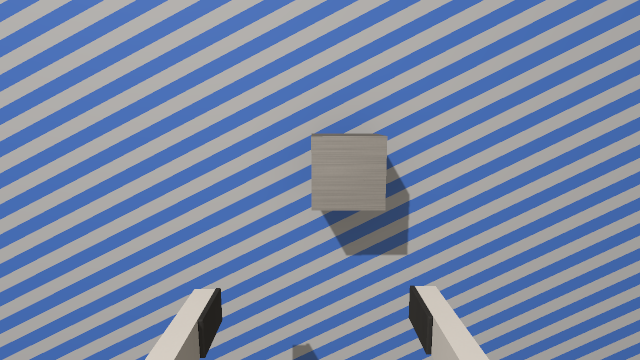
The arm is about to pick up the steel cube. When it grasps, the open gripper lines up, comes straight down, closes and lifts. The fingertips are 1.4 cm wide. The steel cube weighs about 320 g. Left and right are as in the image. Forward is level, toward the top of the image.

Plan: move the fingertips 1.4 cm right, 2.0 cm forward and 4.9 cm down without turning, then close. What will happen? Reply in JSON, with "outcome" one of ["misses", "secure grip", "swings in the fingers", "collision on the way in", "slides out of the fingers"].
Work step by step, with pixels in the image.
Open fingertips: [269, 221] and [412, 219]
Their height above the table: 1.2 cm
Way in: clear.
Between the pads: nothing. They close 0.4 cm to the side of it.
Answer: {"outcome": "misses"}

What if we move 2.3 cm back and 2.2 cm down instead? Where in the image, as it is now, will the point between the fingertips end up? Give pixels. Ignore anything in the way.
[315, 325]
